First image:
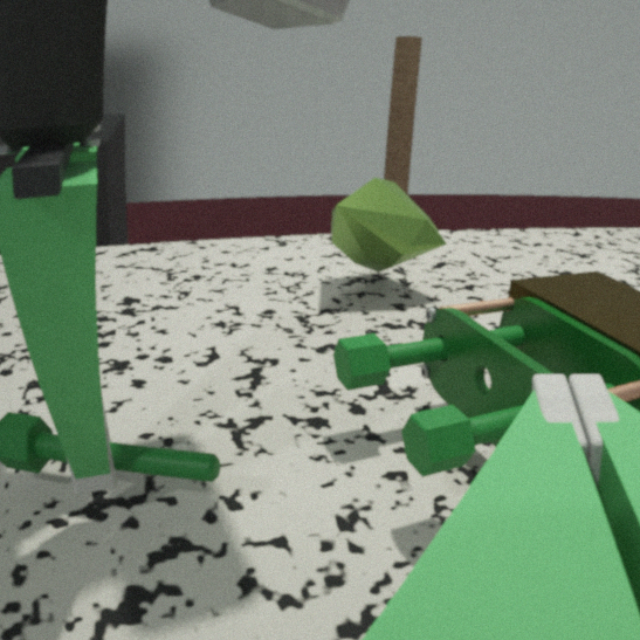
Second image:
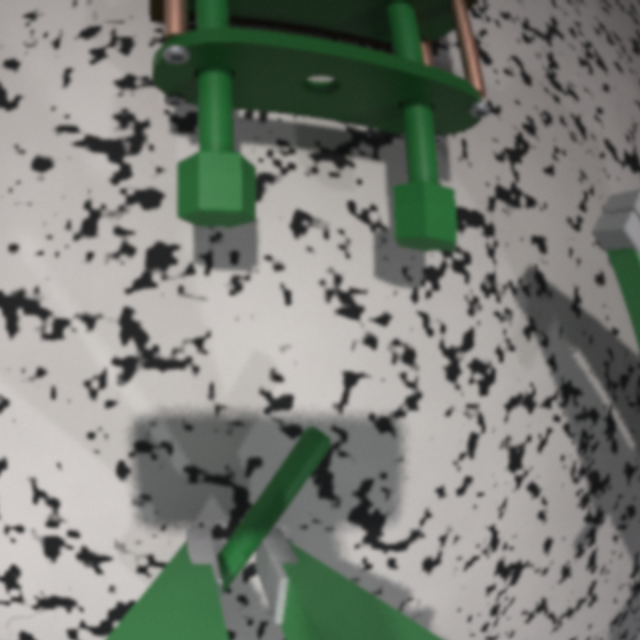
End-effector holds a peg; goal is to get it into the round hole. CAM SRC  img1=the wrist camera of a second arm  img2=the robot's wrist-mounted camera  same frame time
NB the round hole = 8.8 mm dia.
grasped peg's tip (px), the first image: [217, 468]
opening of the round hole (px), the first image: [482, 379]
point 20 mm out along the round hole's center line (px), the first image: [427, 390]
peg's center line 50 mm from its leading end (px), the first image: [63, 448]
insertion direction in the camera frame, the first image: [0.84, -0.11, 0.53]
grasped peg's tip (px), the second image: [322, 431]
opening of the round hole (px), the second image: [321, 86]
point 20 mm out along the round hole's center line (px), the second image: [326, 157]
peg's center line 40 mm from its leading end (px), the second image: [235, 554]
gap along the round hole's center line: 86.4 mm
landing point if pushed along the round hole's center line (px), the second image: [323, 104]
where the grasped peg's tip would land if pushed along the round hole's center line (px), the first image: [484, 411]
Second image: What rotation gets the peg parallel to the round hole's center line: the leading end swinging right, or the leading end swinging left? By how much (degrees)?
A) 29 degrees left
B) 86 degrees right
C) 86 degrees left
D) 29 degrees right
A
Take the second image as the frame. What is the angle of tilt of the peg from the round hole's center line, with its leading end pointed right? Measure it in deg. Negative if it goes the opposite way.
29
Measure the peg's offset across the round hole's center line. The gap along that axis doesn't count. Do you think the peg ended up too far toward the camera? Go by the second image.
No
